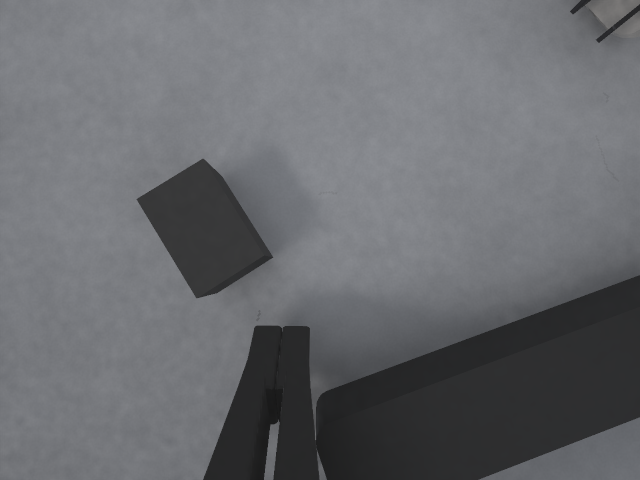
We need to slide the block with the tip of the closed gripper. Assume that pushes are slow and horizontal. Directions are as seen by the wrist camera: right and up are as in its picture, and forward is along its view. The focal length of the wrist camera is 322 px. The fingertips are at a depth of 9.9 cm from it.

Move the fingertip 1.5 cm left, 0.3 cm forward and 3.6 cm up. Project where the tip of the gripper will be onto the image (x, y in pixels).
[238, 226]

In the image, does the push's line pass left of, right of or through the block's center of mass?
Right of it

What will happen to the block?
It slides, and turns counterclockwise by about 20° (seen from above).

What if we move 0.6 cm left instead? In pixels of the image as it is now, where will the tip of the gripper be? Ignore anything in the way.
[264, 344]

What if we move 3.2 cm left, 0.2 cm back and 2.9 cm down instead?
[178, 443]

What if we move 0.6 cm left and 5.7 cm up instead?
[264, 158]
